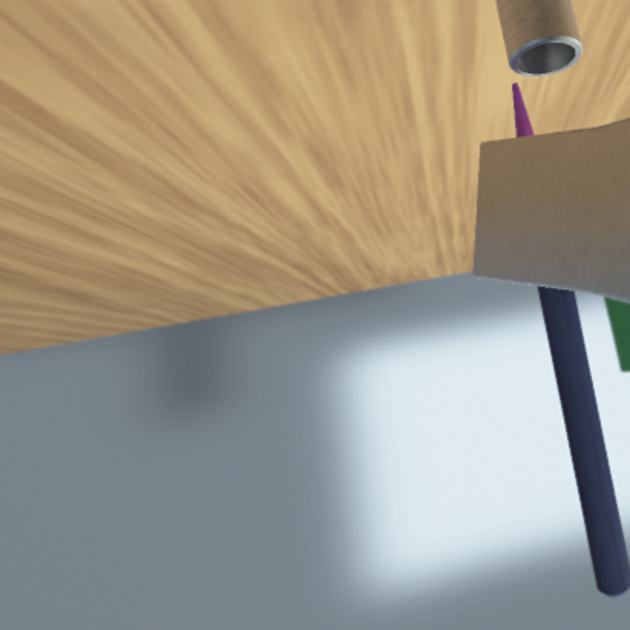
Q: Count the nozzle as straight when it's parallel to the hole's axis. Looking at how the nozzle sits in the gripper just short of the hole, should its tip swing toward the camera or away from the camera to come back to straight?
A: Its tip should swing 12° away from the camera.
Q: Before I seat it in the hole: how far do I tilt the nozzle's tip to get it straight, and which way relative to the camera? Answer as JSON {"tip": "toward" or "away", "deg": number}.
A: {"tip": "away", "deg": 12}
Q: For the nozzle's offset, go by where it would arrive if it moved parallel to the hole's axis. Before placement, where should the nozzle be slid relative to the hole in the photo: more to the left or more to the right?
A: It should be slid more to the right.
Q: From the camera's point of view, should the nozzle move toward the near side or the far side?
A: Toward the near side.
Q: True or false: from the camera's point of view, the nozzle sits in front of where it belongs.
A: False
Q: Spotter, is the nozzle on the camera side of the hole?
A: No
